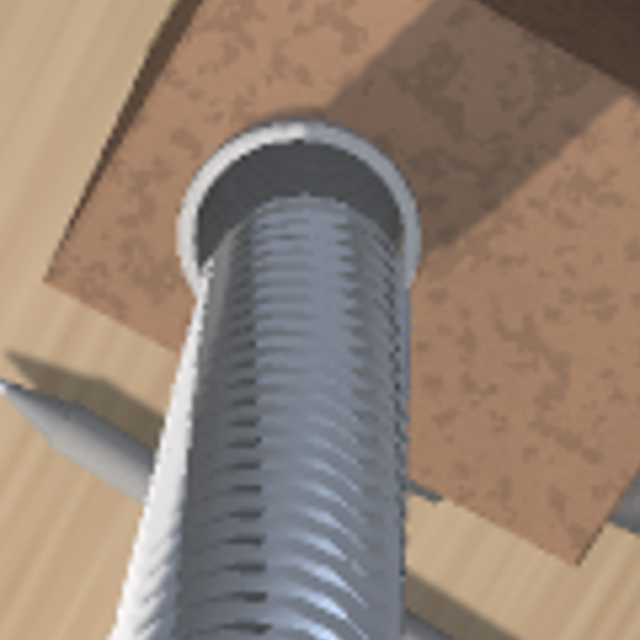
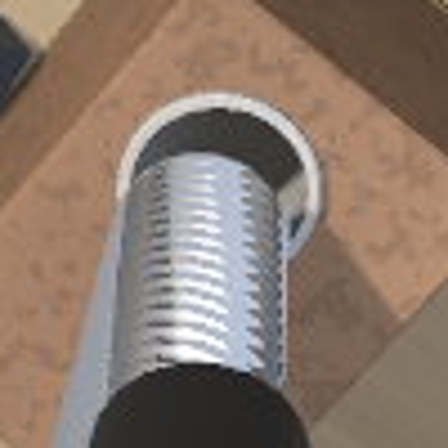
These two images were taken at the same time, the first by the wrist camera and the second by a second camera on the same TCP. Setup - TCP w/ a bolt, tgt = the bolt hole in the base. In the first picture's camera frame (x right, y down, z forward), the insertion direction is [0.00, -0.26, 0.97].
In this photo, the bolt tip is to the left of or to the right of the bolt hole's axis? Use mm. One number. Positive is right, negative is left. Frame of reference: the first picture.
1.5

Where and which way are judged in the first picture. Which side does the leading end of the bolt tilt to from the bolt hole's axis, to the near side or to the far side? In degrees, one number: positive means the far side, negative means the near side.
-1

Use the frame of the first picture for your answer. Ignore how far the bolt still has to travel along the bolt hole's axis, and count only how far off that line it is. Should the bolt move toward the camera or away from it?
toward
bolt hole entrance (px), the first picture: [299, 241]
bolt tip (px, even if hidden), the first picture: [307, 290]
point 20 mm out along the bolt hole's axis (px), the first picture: [287, 316]
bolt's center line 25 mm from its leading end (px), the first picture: [292, 403]
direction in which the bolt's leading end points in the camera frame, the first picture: [0.00, -0.28, 0.96]
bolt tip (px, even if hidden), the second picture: [201, 230]
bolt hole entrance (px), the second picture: [219, 192]
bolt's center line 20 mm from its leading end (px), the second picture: [190, 303]
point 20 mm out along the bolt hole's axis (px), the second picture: [213, 259]
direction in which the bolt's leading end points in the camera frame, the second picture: [0.00, -0.28, 0.96]
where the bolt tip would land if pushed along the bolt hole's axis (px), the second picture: [204, 200]
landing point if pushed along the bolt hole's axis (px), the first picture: [312, 255]
